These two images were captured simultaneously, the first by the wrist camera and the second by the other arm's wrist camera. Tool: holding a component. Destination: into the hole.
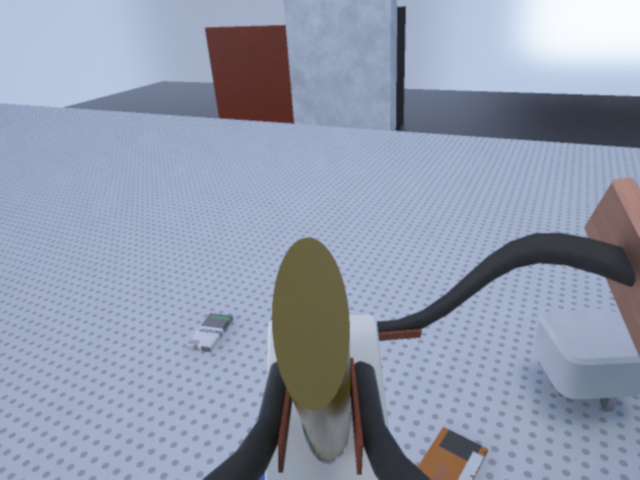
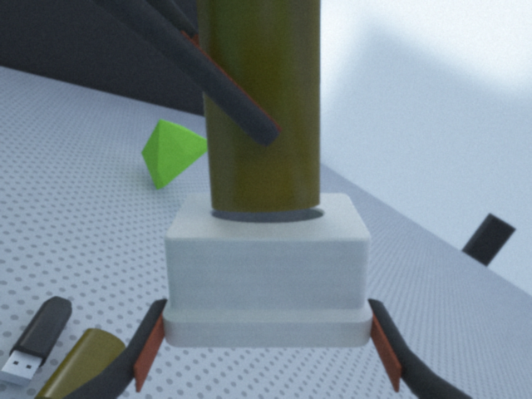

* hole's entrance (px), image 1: (326, 400)
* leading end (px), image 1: (326, 400)
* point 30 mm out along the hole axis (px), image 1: (328, 349)
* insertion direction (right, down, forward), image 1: [-0.01, 0.56, 0.83]
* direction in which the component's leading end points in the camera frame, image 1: [0.05, 0.53, 0.84]
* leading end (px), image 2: (265, 204)
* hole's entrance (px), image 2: (267, 212)
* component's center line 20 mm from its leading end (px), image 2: (262, 105)
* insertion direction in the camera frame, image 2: [0.00, 0.95, 0.32]
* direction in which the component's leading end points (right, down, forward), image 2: [0.03, 0.96, 0.27]
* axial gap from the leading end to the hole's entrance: 1.7 mm
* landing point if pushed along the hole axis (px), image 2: (265, 212)
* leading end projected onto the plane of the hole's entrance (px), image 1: (326, 402)

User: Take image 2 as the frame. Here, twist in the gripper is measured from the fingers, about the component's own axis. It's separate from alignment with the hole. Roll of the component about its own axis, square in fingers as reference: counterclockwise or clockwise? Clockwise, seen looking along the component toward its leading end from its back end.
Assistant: counterclockwise

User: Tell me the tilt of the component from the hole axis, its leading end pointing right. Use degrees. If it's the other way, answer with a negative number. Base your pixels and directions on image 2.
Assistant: 2

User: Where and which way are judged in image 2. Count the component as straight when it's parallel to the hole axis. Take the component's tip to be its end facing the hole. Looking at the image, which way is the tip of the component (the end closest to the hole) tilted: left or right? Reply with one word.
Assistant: right

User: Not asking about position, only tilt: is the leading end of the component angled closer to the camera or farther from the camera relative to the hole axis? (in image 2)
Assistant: closer

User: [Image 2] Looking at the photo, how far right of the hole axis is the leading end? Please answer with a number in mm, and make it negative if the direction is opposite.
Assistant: -0.3

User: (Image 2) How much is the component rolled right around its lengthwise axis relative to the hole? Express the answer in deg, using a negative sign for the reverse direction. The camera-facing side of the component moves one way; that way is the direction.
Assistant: 1
